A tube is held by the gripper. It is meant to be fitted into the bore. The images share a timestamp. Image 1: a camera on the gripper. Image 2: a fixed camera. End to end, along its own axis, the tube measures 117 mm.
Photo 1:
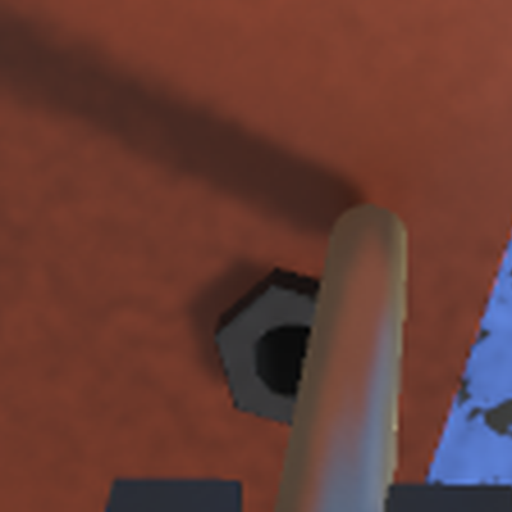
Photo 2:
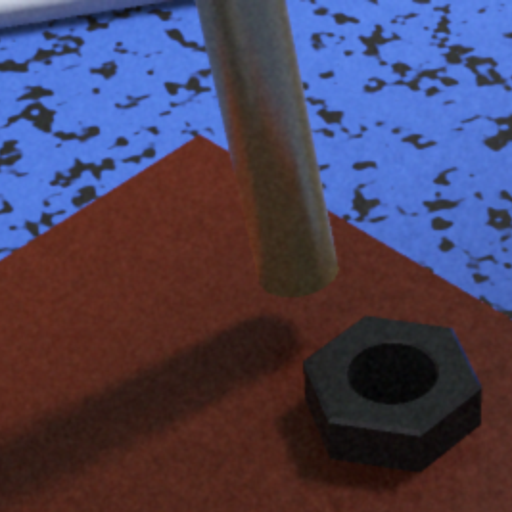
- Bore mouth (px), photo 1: x=293, y=361
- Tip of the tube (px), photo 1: x=368, y=242
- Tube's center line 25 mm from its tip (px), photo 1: x=359, y=309
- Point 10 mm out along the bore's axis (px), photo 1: x=285, y=405
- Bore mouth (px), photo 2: x=391, y=371
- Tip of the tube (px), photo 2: x=298, y=272
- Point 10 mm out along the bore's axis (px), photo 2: x=390, y=292
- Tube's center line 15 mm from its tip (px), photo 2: x=271, y=145
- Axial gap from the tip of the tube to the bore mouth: 1 mm
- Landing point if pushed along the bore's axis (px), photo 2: x=298, y=278
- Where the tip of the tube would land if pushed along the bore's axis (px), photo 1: x=369, y=239
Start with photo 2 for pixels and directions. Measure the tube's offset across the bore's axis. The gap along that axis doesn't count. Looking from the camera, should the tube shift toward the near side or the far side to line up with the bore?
Near side
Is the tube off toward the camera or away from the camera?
away from the camera
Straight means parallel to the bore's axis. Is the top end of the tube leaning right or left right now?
Left
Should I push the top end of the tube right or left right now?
Right
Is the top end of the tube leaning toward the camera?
No
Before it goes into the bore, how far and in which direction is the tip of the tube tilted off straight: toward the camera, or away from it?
5° toward the camera
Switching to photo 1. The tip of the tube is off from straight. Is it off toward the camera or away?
away
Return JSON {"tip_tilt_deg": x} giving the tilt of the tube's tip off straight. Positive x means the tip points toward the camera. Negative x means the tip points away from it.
{"tip_tilt_deg": -9}
